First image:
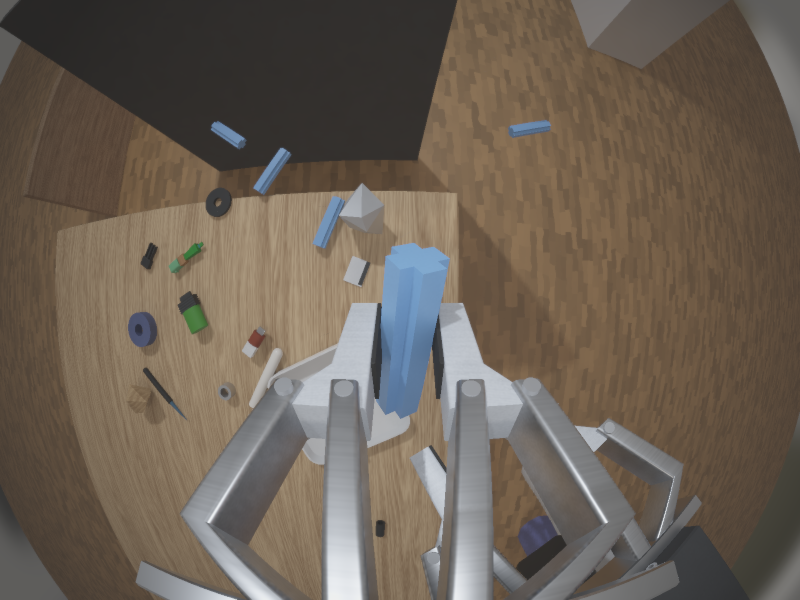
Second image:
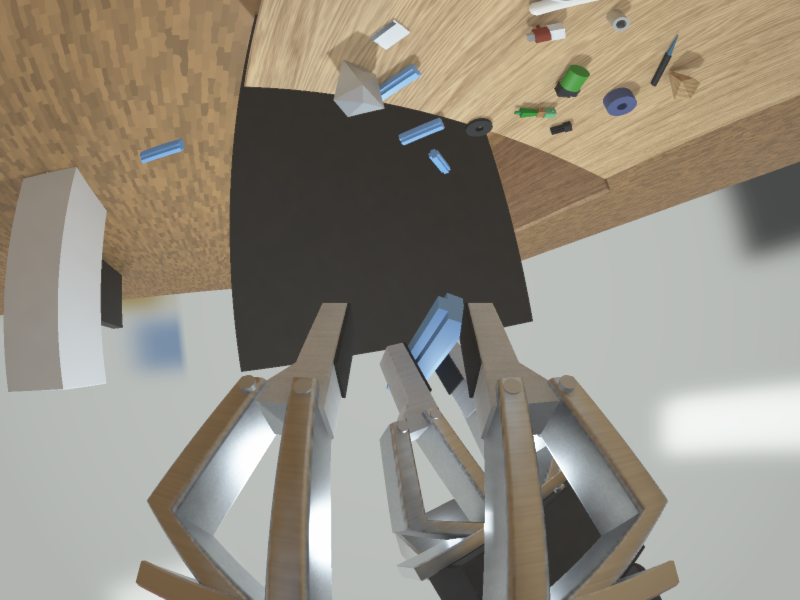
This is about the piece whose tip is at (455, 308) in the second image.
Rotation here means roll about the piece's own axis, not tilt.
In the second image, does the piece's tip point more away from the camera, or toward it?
Toward

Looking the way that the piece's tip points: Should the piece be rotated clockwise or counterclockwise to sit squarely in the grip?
Clockwise

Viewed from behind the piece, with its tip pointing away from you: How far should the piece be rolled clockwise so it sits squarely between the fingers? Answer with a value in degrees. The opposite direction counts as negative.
+32

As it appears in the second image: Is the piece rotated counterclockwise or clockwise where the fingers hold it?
Clockwise

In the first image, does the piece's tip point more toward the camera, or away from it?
Away
